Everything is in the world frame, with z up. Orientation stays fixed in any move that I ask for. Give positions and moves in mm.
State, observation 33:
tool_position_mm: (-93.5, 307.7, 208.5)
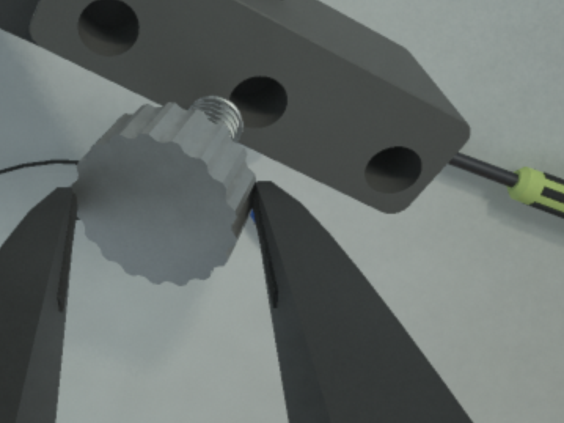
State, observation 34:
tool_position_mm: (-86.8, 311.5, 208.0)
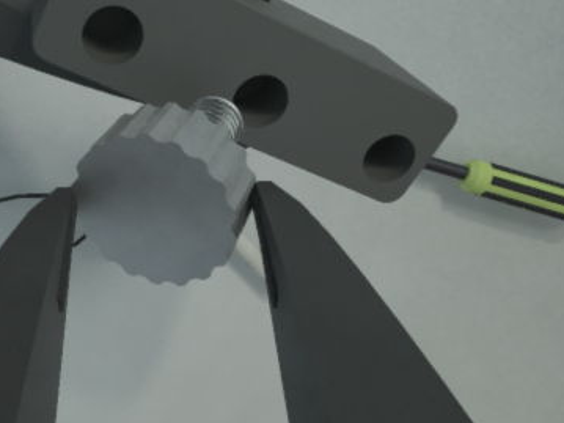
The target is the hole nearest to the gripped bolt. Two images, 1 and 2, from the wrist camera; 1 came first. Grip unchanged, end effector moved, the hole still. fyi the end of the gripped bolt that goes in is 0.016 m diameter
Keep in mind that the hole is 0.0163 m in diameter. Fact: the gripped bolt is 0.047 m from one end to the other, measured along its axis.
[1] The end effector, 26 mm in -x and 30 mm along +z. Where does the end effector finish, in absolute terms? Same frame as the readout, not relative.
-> (-112.8, 311.5, 238.0)

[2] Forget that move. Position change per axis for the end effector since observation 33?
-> (6.7, 3.8, -0.5)
